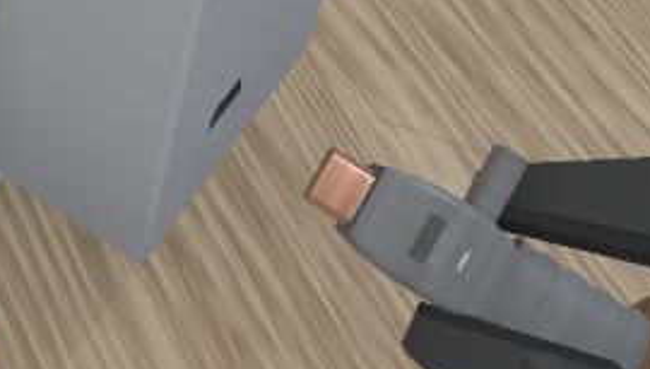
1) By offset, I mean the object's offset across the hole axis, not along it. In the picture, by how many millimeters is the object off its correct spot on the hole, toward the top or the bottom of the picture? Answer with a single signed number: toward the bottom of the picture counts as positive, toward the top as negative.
+1.9 mm

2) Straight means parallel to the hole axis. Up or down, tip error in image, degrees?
Up 2°

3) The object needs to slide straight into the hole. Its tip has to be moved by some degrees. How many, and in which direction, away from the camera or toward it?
21 degrees, away from the camera.
